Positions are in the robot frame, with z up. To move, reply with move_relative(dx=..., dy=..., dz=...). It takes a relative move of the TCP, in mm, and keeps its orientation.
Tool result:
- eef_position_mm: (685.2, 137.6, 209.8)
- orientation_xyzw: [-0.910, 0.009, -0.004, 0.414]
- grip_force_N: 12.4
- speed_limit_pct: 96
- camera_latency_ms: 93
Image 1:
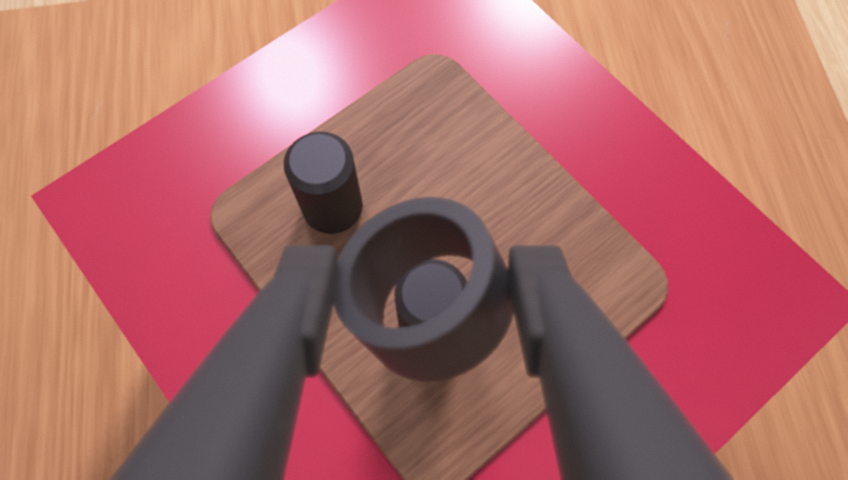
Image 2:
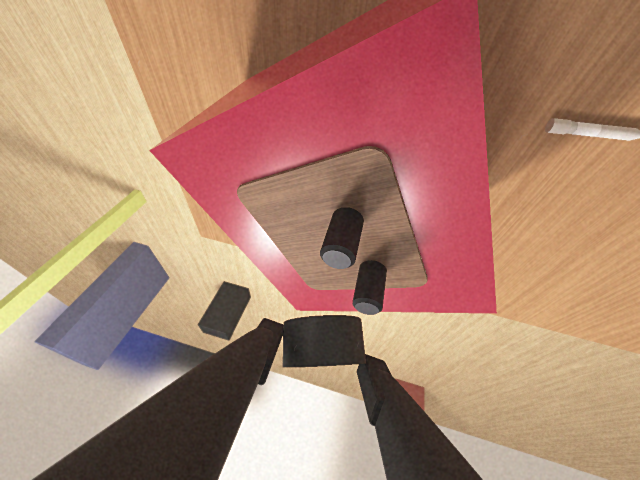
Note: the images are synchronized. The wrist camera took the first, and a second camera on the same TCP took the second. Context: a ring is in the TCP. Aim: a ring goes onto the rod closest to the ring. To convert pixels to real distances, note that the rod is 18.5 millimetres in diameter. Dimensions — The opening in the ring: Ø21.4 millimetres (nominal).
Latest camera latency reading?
93 ms
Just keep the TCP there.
move_relative(dx=0.0, dy=0.0, dz=0.0)
